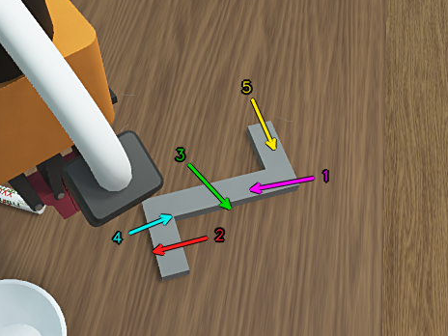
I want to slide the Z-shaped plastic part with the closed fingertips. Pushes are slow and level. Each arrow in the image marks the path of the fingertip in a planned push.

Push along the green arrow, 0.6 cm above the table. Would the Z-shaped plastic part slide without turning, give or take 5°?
No
